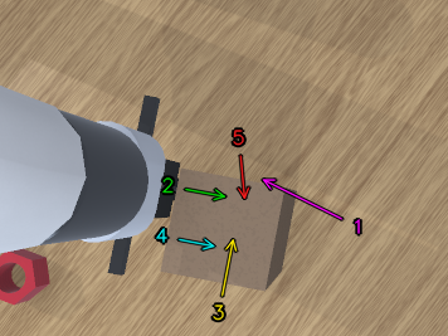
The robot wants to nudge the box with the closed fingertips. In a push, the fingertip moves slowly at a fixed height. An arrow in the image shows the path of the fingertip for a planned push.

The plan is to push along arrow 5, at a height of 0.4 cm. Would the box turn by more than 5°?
No
